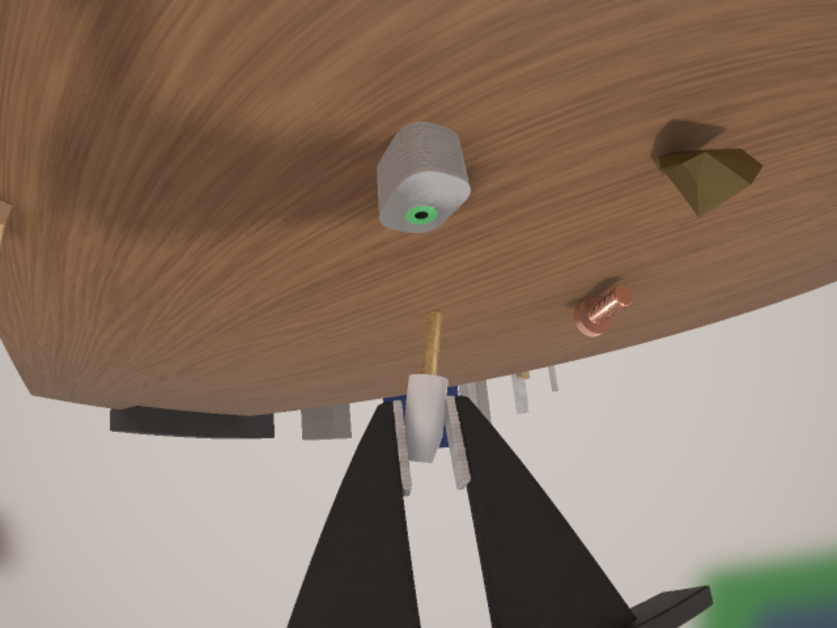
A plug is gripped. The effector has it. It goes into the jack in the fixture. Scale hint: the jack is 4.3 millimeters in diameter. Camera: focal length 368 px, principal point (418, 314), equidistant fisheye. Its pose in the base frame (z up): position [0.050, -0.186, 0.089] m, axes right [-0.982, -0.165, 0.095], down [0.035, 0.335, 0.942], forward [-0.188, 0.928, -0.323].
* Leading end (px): (435, 312)
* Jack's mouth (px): (421, 215)
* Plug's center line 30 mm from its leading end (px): (423, 425)
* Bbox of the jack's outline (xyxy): [414, 211, 428, 219]
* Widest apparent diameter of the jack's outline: 14 px
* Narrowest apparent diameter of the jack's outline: 8 px
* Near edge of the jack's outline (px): (421, 211)
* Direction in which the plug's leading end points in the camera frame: [0.11, -0.93, 0.35]
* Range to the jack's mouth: 11.4 cm
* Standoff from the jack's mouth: 32.0 mm
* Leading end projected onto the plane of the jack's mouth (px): (423, 213)
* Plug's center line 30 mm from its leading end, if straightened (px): (447, 425)
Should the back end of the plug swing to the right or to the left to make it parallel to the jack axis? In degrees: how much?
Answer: Right, 11 degrees
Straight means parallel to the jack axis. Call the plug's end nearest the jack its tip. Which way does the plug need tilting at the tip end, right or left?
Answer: Left
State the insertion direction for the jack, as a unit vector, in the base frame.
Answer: [0.00, 0.00, -1.00]
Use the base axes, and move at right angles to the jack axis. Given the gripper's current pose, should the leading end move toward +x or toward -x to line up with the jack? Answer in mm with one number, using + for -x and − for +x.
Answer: -0.3
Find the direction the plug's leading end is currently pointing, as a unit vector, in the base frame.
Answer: [-0.20, -0.01, -0.98]
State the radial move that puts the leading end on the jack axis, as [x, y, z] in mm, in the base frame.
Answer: [0.3, 1.2, 0.0]
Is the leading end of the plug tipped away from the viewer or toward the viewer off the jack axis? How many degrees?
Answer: Away, 3 degrees
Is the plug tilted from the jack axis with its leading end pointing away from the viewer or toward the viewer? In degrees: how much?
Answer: Away, 3 degrees
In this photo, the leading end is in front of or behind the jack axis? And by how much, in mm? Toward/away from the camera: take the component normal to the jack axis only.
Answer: In front, 1.1 mm
